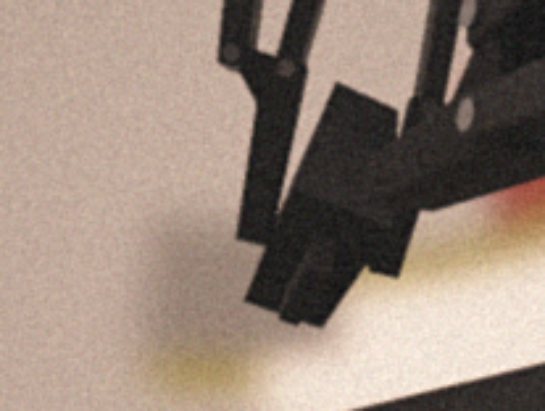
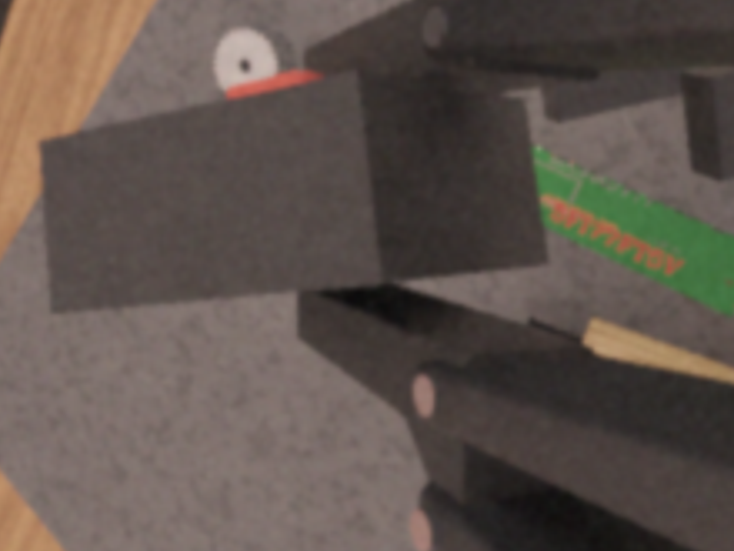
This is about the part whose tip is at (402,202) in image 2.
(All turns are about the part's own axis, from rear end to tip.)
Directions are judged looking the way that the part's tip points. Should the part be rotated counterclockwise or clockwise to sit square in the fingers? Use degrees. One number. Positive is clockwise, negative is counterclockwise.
10

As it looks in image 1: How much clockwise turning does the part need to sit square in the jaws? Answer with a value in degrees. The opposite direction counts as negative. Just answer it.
-10

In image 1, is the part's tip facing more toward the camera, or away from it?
toward

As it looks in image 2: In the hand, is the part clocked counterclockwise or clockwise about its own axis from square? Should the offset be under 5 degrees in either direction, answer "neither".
counterclockwise

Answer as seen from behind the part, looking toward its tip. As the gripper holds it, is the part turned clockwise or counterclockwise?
counterclockwise
